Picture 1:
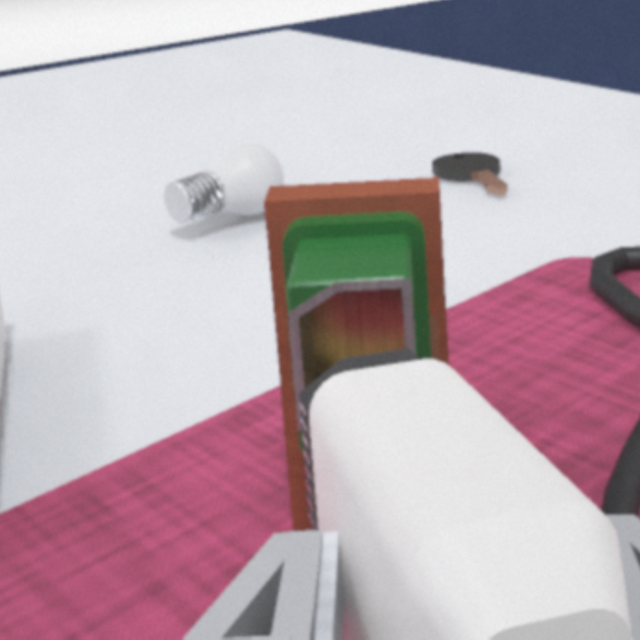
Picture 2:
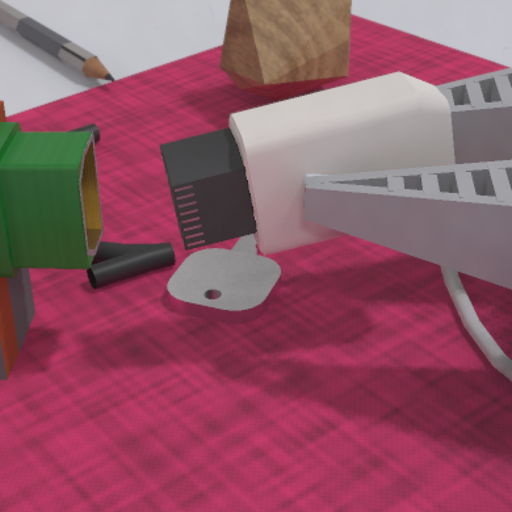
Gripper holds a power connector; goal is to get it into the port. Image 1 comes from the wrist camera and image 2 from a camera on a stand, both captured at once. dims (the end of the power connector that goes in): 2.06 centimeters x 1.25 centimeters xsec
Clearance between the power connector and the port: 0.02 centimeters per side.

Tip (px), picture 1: (359, 446)
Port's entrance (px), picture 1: (354, 369)
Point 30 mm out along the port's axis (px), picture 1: (343, 510)
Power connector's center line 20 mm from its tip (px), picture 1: (409, 525)
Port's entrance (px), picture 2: (91, 200)
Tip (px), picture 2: (174, 204)
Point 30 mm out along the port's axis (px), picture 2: (242, 202)
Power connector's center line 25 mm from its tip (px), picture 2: (297, 173)
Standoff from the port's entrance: 1.65 cm
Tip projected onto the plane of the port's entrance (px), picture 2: (92, 203)
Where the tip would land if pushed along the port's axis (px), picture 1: (364, 376)
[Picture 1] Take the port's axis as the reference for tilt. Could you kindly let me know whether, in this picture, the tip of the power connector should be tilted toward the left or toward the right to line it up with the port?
The tip should be tilted toward the right.
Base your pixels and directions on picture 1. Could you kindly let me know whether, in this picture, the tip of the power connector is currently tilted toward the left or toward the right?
The tip is tilted toward the left.
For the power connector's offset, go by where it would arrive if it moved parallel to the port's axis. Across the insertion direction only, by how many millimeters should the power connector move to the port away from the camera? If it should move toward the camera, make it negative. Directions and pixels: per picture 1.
-1.0 mm
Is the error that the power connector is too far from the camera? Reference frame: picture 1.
Yes
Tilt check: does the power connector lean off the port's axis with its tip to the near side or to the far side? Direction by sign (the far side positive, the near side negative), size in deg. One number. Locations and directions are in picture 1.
10
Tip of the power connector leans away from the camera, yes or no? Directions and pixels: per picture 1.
Yes
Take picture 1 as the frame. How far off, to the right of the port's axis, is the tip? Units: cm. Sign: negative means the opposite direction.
0.12
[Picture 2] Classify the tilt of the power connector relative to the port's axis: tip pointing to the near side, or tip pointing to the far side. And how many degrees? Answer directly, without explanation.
Near side, 10°
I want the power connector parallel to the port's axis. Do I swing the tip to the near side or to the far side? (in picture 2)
Far side
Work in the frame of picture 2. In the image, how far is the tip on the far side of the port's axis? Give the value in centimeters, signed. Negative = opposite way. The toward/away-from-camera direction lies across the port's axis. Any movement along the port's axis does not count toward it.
0.15
